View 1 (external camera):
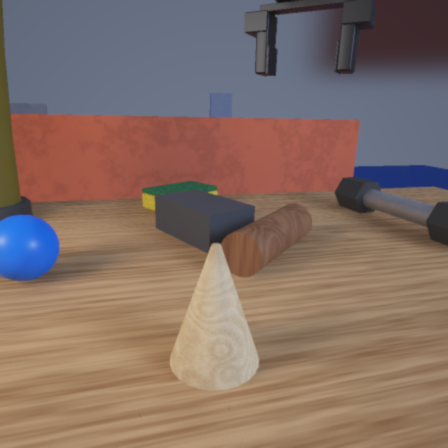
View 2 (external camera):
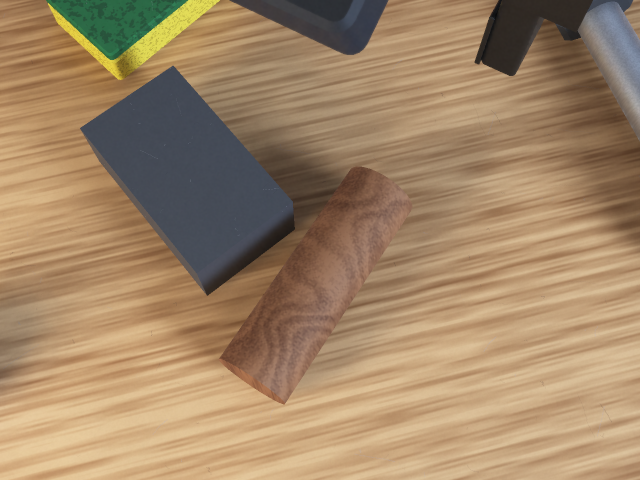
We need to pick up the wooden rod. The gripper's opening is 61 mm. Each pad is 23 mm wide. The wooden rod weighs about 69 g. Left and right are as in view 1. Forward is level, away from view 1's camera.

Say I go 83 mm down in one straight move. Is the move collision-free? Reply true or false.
true
